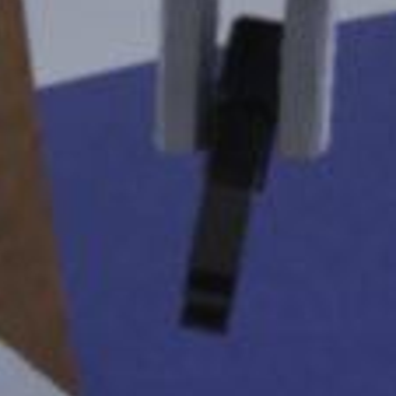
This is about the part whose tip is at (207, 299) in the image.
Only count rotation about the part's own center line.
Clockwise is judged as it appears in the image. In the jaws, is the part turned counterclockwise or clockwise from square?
clockwise
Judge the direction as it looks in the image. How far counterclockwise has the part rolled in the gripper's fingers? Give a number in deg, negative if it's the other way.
-11
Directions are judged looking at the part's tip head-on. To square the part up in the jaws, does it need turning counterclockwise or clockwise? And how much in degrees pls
counterclockwise, 11°
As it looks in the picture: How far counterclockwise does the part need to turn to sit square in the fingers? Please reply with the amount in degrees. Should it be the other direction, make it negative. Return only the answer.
11
